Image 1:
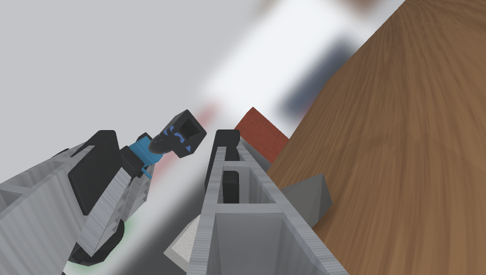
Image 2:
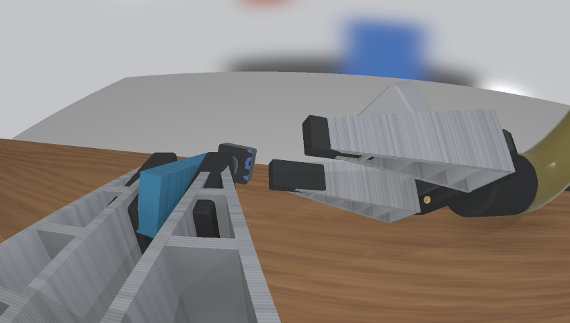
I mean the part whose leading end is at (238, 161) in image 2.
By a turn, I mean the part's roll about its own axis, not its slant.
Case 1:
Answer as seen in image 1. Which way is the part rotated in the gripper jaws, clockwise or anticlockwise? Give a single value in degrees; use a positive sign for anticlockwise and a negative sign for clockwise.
11
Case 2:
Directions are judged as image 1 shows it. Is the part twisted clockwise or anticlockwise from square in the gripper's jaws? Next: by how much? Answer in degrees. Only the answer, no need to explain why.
anticlockwise, 11°
